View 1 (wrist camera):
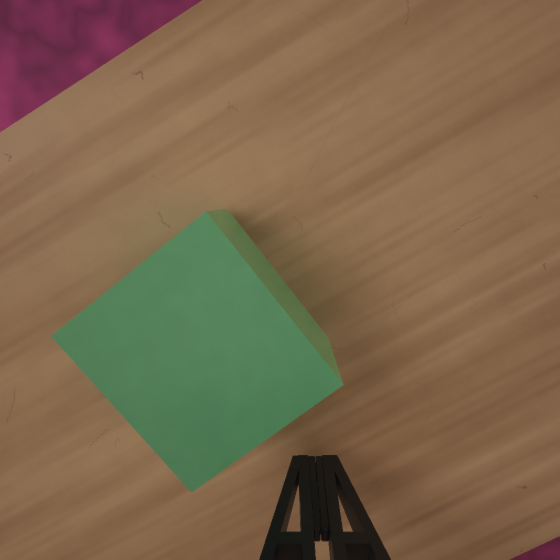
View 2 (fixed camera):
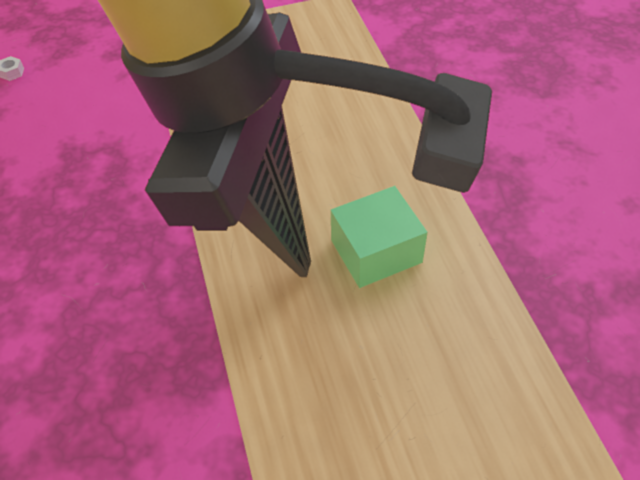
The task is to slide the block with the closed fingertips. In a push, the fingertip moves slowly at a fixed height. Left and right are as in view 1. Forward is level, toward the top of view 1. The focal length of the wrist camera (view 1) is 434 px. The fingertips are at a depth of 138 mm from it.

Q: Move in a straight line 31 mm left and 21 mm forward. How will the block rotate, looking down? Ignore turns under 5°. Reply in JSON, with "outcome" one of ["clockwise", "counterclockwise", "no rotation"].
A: {"outcome": "clockwise"}

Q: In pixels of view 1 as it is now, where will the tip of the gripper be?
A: (215, 400)

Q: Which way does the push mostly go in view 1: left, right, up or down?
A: left

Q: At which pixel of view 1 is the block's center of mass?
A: (211, 336)

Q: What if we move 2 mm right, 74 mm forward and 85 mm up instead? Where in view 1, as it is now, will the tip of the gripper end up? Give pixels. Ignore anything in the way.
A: (408, 281)

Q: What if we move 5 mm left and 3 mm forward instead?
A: (298, 453)
